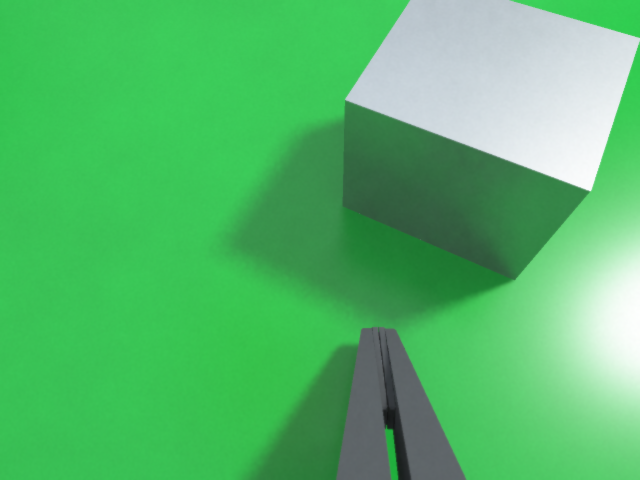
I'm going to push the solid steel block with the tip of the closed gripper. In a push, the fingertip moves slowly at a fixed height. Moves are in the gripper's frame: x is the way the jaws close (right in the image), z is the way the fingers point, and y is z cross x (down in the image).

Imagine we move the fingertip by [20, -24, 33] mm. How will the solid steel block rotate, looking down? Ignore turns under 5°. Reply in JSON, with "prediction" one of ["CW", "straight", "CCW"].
{"prediction": "straight"}

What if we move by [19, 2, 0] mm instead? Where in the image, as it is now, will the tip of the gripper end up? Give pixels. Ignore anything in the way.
[453, 342]

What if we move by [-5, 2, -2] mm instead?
[357, 348]

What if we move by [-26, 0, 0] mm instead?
[270, 335]
